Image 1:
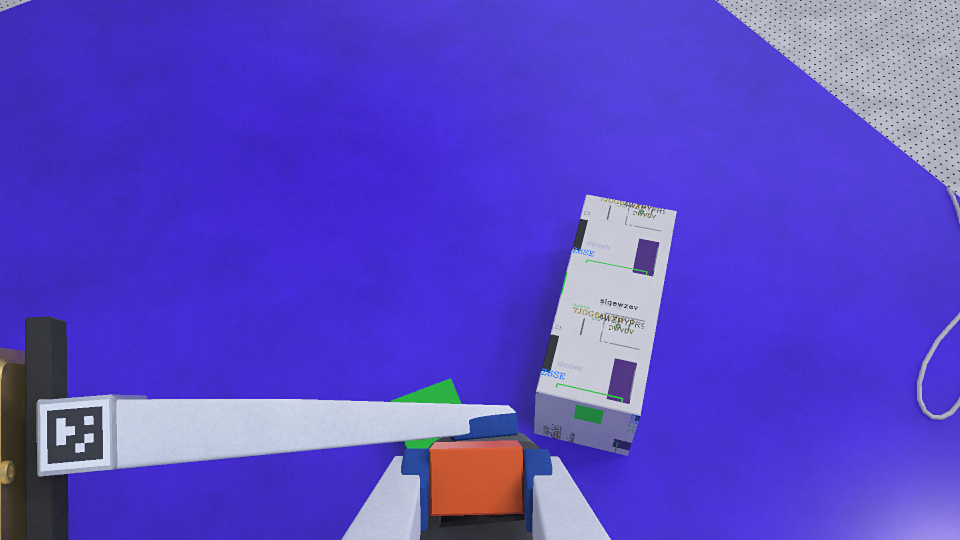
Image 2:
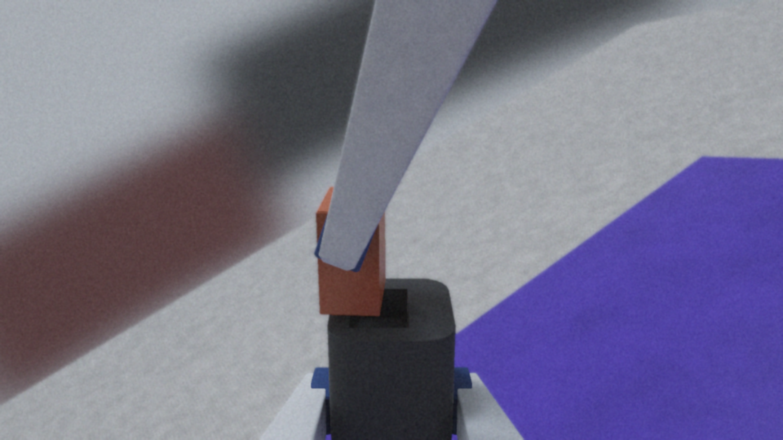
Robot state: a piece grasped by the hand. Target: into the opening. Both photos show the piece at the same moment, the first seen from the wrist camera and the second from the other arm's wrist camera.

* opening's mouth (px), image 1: (480, 492)
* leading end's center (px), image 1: (476, 470)
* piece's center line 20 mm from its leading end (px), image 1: (476, 479)
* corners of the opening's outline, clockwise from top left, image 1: (435, 464), (520, 457), (526, 520), (439, 527)
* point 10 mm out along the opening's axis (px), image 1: (480, 497)
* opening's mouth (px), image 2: (377, 307)
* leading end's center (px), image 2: (354, 297)
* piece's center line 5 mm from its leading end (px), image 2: (354, 277)
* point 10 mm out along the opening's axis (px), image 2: (377, 266)
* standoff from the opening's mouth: 3 mm
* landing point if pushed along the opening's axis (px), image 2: (354, 308)
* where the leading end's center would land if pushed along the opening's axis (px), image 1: (476, 469)

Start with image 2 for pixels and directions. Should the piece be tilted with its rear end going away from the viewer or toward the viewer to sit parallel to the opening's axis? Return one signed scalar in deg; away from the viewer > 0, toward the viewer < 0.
0

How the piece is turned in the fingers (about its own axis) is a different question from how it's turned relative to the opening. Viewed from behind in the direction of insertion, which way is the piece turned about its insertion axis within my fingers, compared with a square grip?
Anticlockwise

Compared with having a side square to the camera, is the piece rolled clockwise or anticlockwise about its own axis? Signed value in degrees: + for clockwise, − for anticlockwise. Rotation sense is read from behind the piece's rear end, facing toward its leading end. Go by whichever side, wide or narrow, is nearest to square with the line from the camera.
7

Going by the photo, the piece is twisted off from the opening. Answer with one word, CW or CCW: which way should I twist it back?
CCW

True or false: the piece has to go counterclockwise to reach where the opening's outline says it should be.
True.
